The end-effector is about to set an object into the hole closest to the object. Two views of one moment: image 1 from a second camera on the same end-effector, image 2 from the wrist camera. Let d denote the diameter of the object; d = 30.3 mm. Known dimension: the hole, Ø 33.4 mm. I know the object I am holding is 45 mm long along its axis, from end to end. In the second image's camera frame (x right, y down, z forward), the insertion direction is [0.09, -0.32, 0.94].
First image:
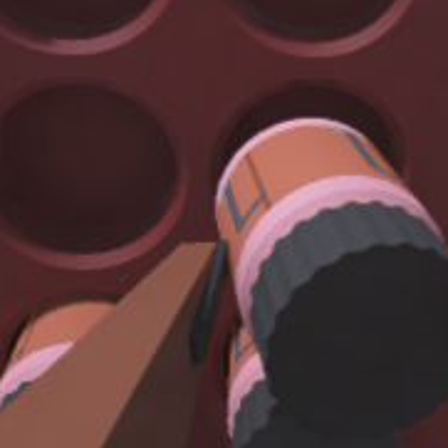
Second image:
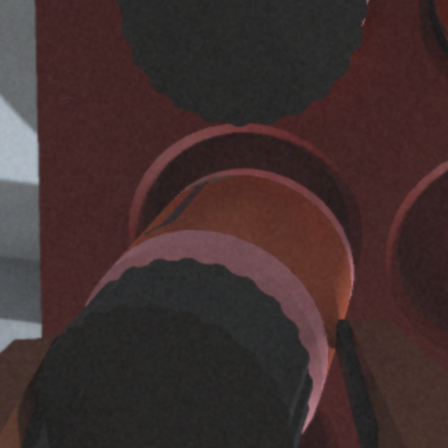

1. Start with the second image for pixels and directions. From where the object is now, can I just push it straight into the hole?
No. Tilt the object's rear end 9 degrees right, pivoting on its leading end. Shift the object 2.2 mm left. Then push it straight in.
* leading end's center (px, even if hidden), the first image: [302, 196]
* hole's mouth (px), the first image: [311, 174]
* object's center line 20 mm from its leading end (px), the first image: [330, 251]
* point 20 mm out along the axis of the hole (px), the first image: [320, 223]
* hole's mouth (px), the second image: [244, 236]
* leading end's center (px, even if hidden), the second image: [254, 261]
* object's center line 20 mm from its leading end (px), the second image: [220, 321]
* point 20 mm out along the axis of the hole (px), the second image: [232, 291]
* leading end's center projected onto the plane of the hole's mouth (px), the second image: [258, 236]
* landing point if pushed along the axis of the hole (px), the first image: [299, 174]
